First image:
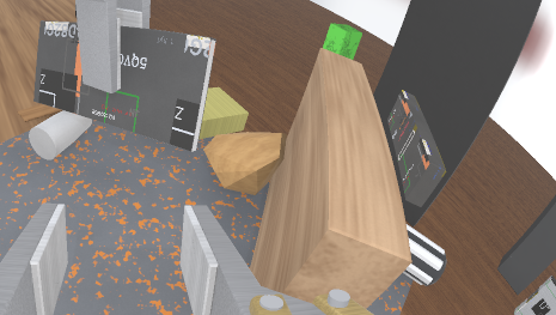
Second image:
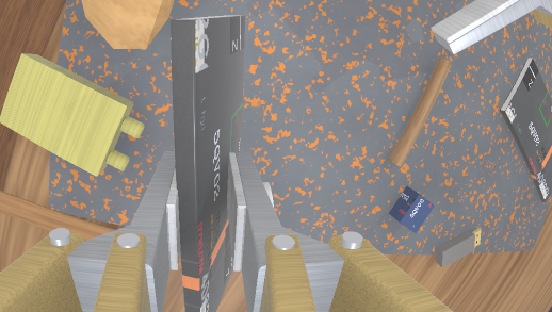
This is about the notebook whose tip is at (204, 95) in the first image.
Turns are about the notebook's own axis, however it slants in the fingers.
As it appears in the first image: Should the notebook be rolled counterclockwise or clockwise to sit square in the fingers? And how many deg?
Counterclockwise, 17.8 degrees

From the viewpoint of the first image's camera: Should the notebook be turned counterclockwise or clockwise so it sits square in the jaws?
Counterclockwise
